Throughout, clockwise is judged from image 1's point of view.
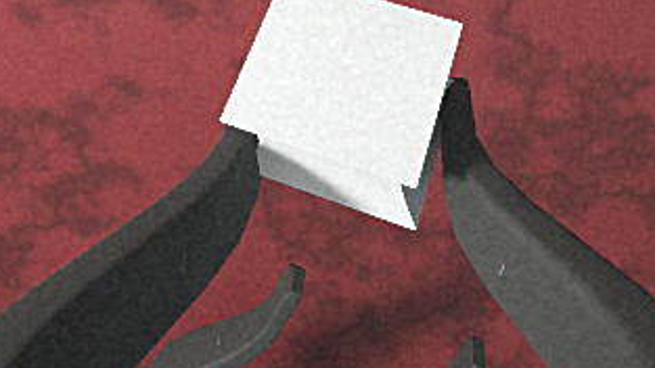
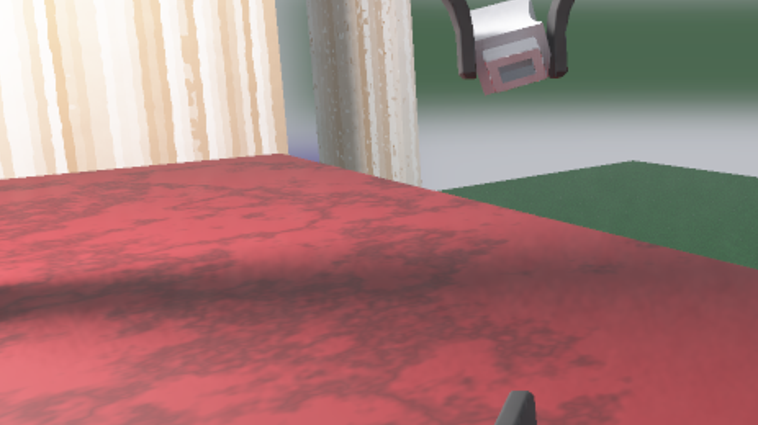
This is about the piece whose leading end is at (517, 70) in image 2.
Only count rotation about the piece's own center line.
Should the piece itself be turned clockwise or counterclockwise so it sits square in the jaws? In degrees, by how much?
Counterclockwise, 19°
